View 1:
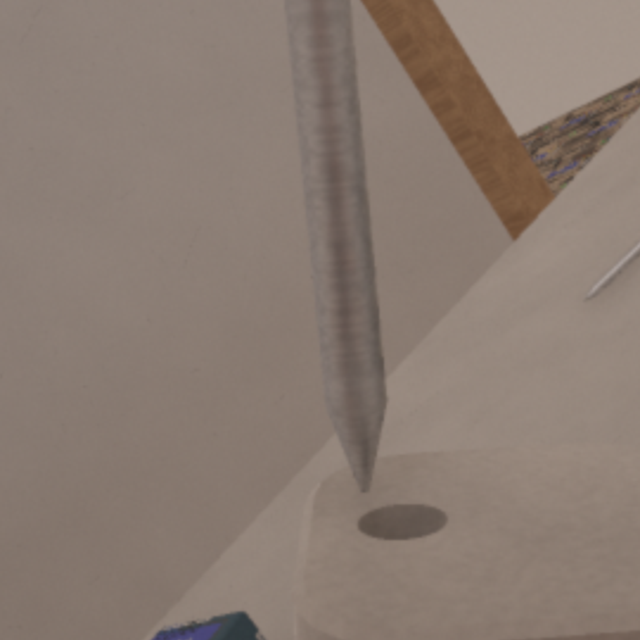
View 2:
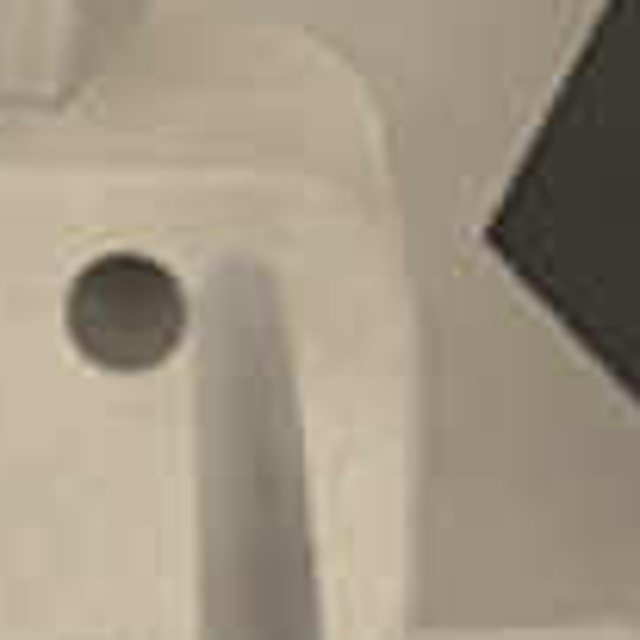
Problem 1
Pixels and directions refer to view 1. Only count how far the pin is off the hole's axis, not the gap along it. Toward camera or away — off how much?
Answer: 5.1 mm away from the camera.
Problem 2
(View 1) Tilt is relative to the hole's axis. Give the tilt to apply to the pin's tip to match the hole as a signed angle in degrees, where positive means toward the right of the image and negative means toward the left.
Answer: -2°
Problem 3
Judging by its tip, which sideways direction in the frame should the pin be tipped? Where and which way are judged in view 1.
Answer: Left
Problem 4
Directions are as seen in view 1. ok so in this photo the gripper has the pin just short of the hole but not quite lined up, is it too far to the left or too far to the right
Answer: too far to the left
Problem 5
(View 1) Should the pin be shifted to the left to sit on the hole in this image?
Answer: No
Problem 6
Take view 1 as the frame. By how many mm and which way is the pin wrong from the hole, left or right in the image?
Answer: 2.3 mm left
